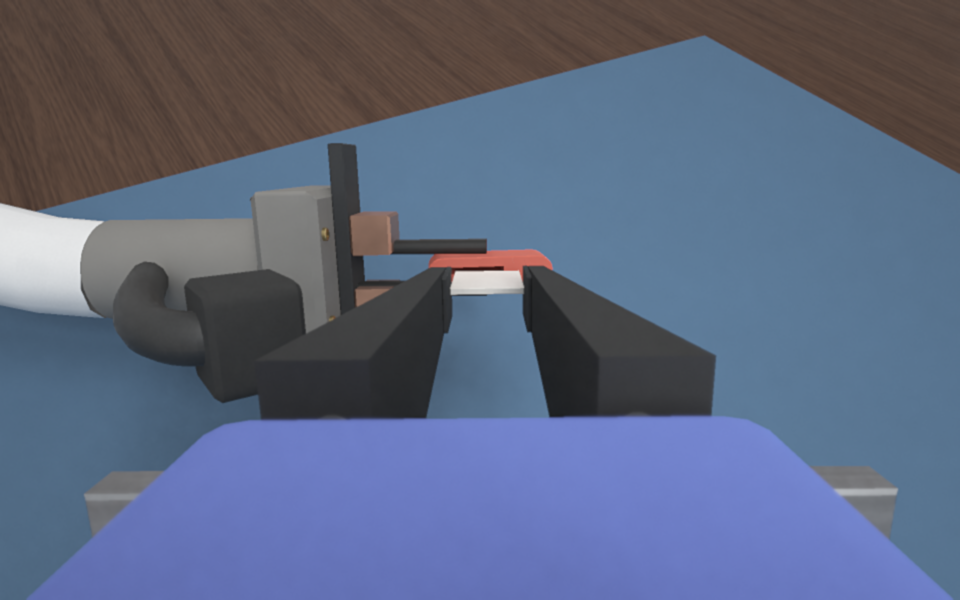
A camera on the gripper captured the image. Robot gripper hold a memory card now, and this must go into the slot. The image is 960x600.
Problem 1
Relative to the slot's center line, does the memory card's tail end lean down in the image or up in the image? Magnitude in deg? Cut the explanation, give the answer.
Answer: 1 deg up
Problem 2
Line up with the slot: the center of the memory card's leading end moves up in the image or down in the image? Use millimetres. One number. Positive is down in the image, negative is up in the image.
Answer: 0.1
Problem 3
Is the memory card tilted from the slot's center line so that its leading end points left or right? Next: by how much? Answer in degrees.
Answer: 6 deg right
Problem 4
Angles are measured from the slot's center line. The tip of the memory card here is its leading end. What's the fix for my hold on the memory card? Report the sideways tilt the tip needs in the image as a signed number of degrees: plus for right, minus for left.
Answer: -6°
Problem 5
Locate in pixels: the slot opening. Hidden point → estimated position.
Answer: [472, 270]
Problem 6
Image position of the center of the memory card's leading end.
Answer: [487, 273]
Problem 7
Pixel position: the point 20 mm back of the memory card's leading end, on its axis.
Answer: [487, 284]
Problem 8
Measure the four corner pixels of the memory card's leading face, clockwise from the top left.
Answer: [455, 271], [518, 270], [518, 276], [455, 277]
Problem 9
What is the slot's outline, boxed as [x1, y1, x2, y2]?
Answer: [441, 265, 504, 274]
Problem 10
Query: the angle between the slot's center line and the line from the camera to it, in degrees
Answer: 11
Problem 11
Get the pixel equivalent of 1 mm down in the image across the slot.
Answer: 2.5
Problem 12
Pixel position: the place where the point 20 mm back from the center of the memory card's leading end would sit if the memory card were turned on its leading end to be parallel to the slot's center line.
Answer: [492, 284]
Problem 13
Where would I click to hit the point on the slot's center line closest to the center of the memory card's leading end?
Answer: [474, 274]
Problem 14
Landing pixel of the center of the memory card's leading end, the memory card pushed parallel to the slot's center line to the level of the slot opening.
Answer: [485, 270]
